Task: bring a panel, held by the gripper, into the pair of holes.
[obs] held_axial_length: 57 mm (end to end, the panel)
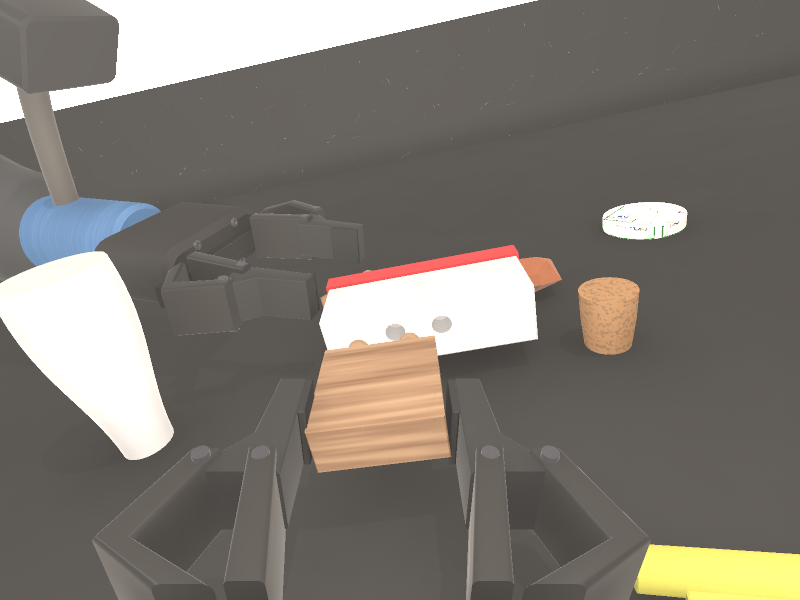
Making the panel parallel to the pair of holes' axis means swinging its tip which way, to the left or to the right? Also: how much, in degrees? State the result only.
0 deg
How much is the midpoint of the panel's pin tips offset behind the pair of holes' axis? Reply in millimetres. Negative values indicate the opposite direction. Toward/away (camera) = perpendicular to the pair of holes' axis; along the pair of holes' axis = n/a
-2.9
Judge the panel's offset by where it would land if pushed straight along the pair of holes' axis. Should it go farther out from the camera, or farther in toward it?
Farther out from the camera, 2.9 mm.
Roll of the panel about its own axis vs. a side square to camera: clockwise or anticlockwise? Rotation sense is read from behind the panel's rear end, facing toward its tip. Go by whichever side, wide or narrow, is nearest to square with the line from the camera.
Anticlockwise
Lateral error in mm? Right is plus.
-14.5 mm
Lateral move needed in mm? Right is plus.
14.5 mm
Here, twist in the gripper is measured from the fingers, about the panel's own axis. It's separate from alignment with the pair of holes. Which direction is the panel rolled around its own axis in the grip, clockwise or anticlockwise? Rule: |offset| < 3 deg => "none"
Anticlockwise
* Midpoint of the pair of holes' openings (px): (418, 328)
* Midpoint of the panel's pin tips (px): (384, 344)
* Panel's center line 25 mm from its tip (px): (382, 381)
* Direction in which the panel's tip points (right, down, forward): [0.00, -0.46, 0.89]
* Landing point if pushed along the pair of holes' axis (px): (385, 323)
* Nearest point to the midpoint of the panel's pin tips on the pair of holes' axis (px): (420, 349)
